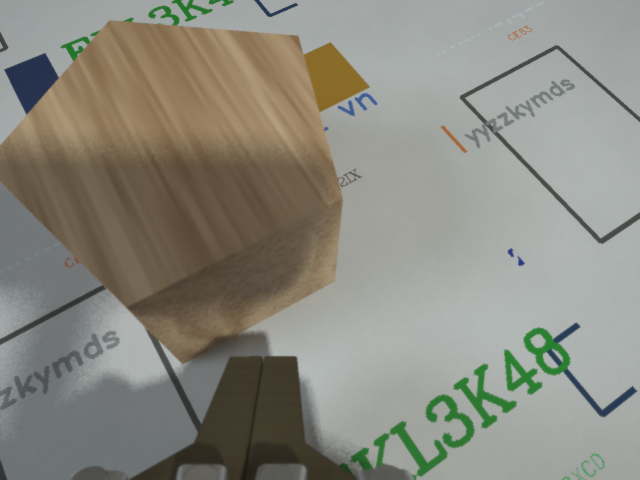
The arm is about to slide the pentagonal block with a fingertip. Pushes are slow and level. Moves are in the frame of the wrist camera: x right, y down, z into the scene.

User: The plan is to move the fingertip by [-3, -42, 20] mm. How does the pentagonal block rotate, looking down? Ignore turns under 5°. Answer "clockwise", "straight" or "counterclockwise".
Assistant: counterclockwise

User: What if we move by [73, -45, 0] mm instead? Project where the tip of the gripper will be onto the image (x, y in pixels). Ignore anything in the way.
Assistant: [618, 191]
